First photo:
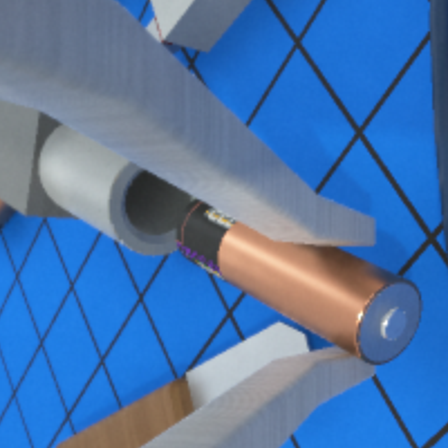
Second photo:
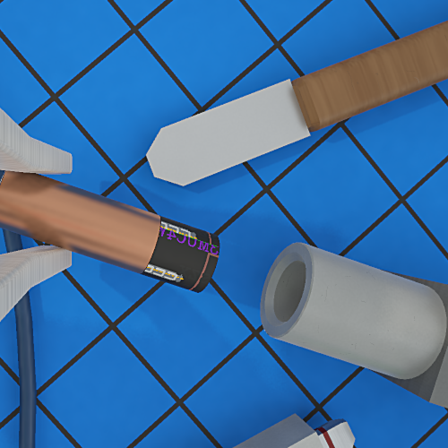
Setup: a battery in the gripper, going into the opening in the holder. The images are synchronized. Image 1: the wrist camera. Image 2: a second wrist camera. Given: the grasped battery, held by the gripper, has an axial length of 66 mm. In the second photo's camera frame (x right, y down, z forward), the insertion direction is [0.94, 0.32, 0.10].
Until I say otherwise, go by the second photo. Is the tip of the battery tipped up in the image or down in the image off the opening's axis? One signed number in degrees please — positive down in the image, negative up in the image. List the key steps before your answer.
Tip at (207, 263)
50 mm back along its center line: (48, 210)
If it were straight, that would be at (48, 210)
The difference has a component of 0.0 px up in the image
At about 3.44 px/mm, that's 0.0 / 3.44 = 0.0 mm
Its back end leans asin(0.0 / 50) = 0° that way
Final answer: 0

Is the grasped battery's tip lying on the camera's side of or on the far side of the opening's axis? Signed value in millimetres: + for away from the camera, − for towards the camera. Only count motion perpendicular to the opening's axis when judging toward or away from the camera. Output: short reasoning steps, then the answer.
The second photo: tip at (207, 263), opening at (284, 288)
The first photo: tip at (208, 229), opening at (163, 202)
Let g be the gap along the axis, d the offset away from the second photo's camera, and s the offset downward in the second photo
s ≈ 0.3 mm
In the second photo it looks 22.8 mm out along the axis: 0.9 g + 0.44 d = 22.8
In the first photo it looks 12.2 mm out along the axis: 0.54 g + 0.78 d - 0.31 s = 12.2
Solving: g = 26.6 mm, d = -2.7 mm
Final answer: -2.7
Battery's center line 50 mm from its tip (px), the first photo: (340, 297)
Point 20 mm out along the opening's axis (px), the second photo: (224, 268)
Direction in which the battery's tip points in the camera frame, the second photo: [0.94, 0.32, 0.10]
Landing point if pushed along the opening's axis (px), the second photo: (288, 291)
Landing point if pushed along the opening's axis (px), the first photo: (153, 201)

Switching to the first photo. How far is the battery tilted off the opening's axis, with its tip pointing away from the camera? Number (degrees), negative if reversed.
0
